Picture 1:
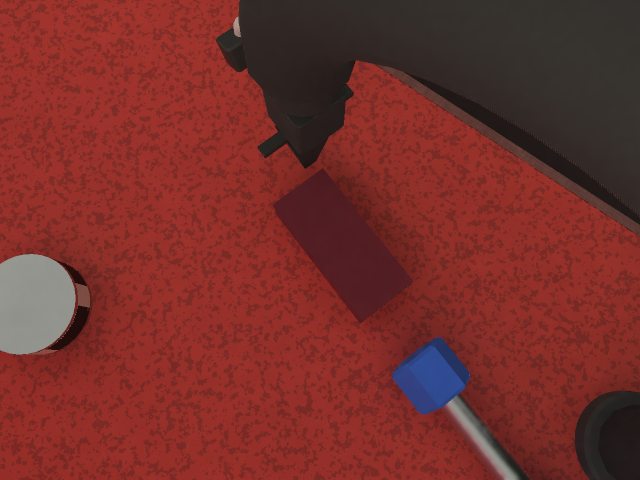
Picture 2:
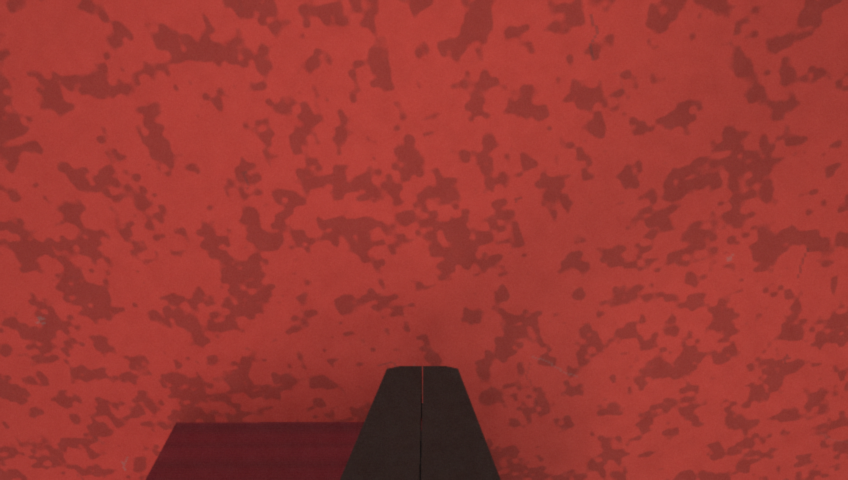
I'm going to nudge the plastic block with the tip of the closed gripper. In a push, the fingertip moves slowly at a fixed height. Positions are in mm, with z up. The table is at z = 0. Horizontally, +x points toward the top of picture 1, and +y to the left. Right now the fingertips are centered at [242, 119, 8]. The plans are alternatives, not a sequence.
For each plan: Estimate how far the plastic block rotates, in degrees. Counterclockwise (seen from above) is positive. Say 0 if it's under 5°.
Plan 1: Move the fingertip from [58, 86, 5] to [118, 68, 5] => 21
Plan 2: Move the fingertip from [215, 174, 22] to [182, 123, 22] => 0
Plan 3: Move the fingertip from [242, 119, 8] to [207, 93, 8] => -6
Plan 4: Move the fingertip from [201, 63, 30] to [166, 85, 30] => 0
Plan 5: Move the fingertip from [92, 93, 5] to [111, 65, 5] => 19
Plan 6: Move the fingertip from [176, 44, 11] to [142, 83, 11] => -31
